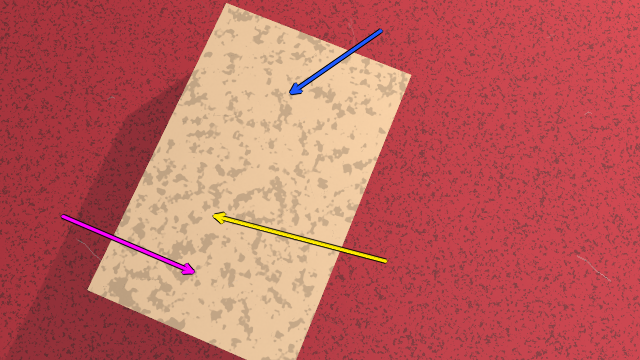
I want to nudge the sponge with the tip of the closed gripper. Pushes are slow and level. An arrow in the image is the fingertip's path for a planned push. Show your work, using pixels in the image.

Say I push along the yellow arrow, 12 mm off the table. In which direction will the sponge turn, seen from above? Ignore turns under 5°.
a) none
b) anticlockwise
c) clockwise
Center of mass: (260, 186)
Path: (385, 261) to (215, 216)
Looking along the push, its line passes 14 mm left of the center of mass.
Pushing on the left turns it clockwise.
Answer: c
